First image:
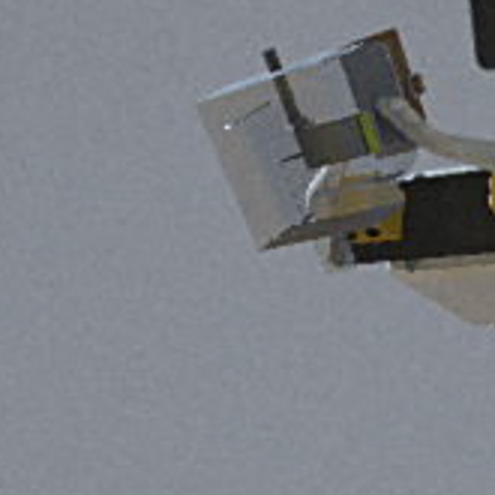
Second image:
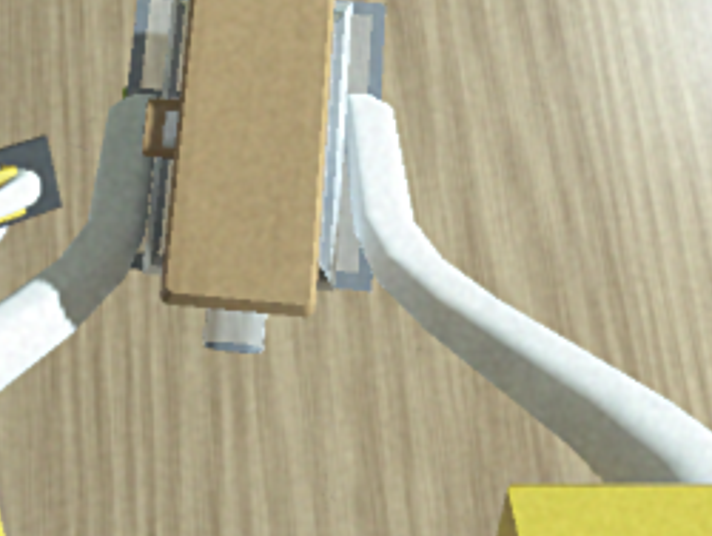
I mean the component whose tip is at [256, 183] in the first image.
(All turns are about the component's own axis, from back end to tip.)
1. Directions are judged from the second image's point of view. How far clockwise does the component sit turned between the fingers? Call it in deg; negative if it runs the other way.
4.9
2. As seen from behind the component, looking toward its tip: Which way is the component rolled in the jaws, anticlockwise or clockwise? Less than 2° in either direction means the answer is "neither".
Clockwise
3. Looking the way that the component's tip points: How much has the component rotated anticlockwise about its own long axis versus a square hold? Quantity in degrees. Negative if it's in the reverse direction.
-4.9
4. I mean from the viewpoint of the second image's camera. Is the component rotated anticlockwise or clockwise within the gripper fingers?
Clockwise
